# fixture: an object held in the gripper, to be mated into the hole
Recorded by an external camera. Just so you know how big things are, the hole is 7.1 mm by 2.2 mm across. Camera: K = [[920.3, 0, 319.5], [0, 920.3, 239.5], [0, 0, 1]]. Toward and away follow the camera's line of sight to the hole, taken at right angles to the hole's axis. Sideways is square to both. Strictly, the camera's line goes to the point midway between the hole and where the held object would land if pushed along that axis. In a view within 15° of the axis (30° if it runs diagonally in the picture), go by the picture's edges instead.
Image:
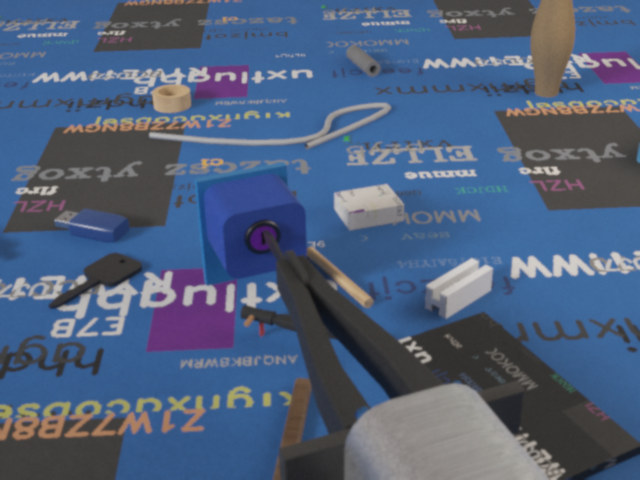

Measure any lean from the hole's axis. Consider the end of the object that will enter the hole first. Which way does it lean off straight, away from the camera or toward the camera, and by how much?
Toward the camera, 5°
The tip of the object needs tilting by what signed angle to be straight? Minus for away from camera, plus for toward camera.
-5°
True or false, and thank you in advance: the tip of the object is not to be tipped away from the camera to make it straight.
False
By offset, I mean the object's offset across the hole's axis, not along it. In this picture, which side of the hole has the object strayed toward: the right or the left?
It has strayed toward the right.
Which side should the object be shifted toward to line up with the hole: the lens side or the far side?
the far side
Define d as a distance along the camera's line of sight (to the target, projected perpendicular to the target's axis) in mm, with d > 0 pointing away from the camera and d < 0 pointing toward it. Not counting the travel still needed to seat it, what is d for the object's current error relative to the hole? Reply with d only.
-4.0
